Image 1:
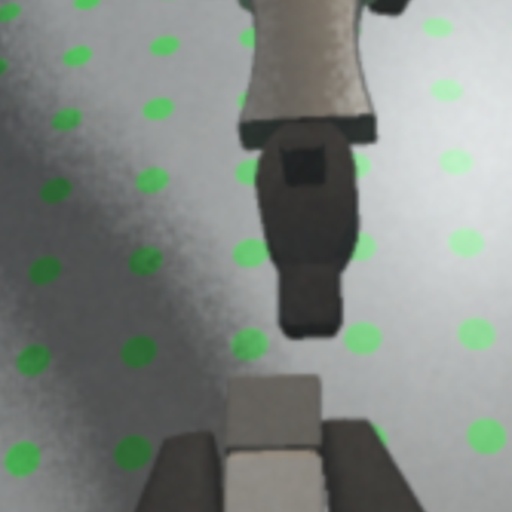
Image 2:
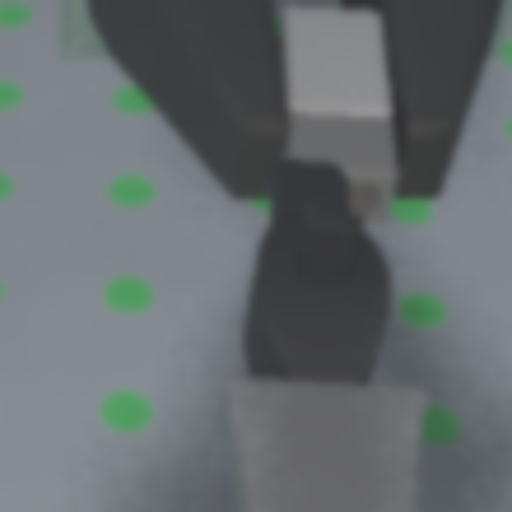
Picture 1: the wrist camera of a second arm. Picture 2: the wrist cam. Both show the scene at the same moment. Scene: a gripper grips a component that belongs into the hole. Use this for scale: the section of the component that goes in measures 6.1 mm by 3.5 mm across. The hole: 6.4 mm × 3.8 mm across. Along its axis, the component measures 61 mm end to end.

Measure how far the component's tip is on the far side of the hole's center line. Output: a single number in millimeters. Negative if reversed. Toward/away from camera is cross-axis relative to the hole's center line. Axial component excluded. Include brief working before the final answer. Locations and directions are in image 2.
Image 2: leading end at x=307, y=172, hole at x=340, y=198
Image 1: leading end at x=310, y=331, hole at x=275, y=388
Let g be the gap along the axis, d the offset away from image 2's camera, and s the offset to the right in image 2
s ≈ -2.5 mm
In image 2 it looks -2.3 mm out along the axis: 0.69 g + 0.72 d + 0.01 s = -2.3
In image 1 it looks 5.2 mm out along the axis: 0.89 g - 0.45 d + 0.05 s = 5.2
Solving: g = 3.0 mm, d = -6.0 mm
So: -6.0
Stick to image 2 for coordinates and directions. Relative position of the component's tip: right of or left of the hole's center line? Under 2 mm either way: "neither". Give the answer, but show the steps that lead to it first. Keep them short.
Leading end at x=307, y=172, hole at x=340, y=198
Gap along the axis ≈ 3.0 mm
Pushed straight in, it lands at x=306, y=148
Its miss has a component of 31.2 px left
Scale that way ≈ 12.29 px/mm
Offset = 31.2 / 12.29 = 2.5 mm
So: left
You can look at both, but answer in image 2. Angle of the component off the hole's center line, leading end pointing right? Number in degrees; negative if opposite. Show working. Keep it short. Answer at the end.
Leading end at x=307, y=172
30 mm back along its center line: x=325, y=469
If it were straight, that would be at x=325, y=469
The difference has a component of 0.0 px left
At about 14.72 px/mm, that's 0.0 / 14.72 = 0.0 mm
Its tail end leans asin(0.0 / 30) = 0° that way
So: 0
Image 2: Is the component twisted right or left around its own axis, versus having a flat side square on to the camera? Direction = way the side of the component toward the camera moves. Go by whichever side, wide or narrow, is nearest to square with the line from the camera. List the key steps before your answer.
Across its leading end, its midline runs from x=276, y=170 to x=337, y=175
Square to the camera, that would run from x=276, y=174 to x=338, y=170
So it's rolled about 11° right
So: right
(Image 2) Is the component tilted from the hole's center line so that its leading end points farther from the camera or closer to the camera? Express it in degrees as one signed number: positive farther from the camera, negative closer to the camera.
0
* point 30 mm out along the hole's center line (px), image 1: x=277, y=147
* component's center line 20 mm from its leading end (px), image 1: x=308, y=164
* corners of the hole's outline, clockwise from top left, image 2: x=305, y=180, x=382, y=184, x=375, y=216, x=299, y=212
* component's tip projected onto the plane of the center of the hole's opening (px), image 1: x=310, y=359
